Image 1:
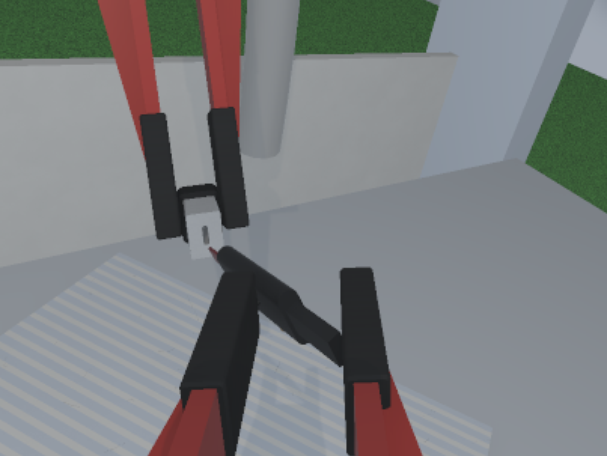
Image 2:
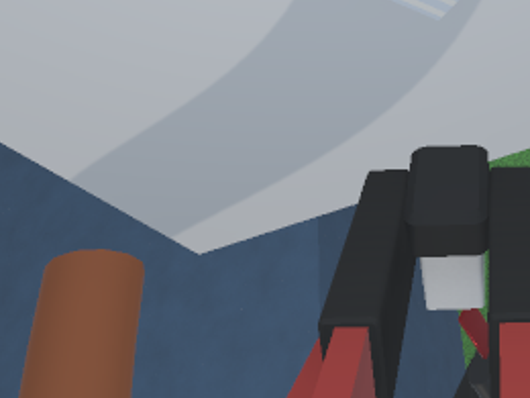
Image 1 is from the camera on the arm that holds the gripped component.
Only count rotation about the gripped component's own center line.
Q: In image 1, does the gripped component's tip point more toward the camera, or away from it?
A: Away
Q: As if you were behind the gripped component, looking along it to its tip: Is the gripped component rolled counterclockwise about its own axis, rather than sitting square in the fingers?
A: Yes
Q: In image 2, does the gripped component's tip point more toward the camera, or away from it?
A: Toward
